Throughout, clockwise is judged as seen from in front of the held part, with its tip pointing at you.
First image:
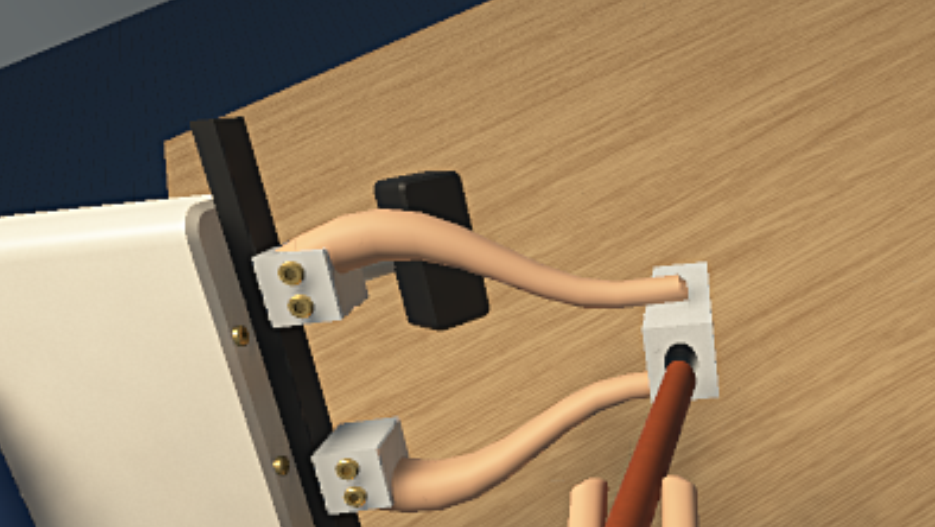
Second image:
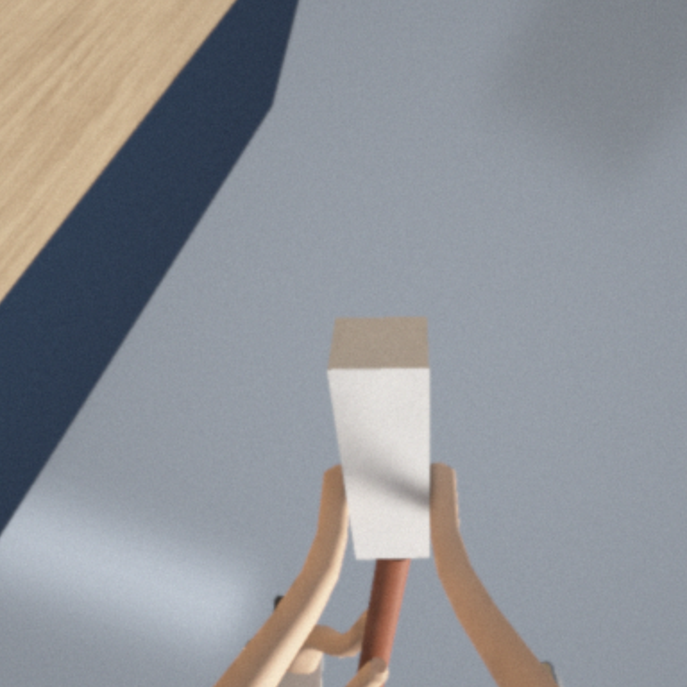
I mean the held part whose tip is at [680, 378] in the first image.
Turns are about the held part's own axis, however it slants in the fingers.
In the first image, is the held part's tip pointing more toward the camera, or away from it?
away
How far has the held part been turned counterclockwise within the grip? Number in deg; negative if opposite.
-3
